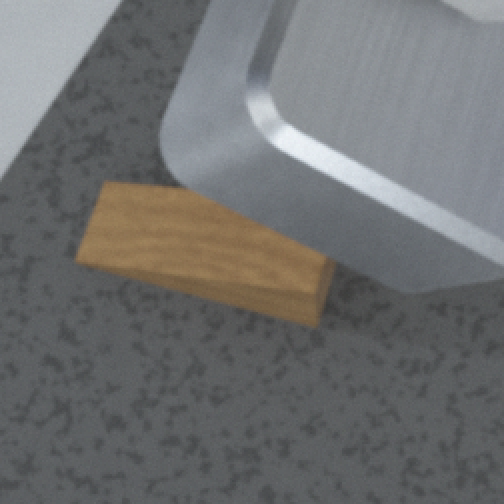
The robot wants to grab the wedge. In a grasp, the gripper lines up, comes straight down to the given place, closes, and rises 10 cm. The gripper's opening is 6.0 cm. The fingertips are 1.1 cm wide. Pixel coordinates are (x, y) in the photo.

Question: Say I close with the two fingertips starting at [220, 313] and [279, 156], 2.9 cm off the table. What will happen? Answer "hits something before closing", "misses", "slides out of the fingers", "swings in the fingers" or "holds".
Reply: holds
